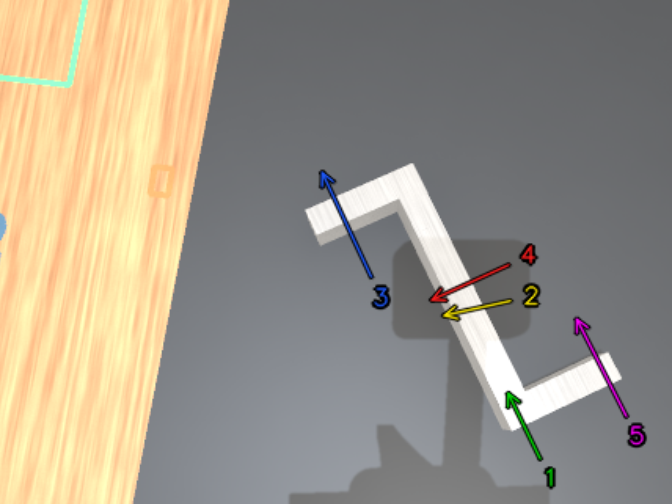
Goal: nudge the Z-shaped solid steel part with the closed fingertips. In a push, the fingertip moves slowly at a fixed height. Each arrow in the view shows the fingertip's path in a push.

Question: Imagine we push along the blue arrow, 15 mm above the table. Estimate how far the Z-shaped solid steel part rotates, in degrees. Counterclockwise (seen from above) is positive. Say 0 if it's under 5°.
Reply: -9
